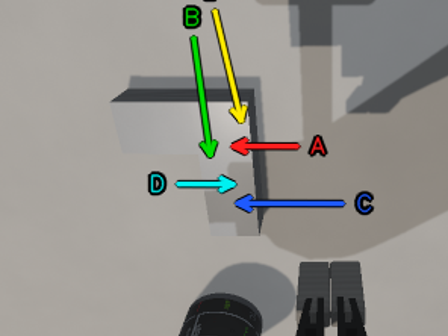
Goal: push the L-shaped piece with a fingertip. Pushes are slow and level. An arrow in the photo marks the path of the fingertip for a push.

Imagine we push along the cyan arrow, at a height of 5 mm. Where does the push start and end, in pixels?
From [178, 184] to [233, 184]

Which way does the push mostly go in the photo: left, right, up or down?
right

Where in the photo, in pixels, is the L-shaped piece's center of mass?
[209, 151]

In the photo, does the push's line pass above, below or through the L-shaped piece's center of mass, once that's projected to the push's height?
Below it

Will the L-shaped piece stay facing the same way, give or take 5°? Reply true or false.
false
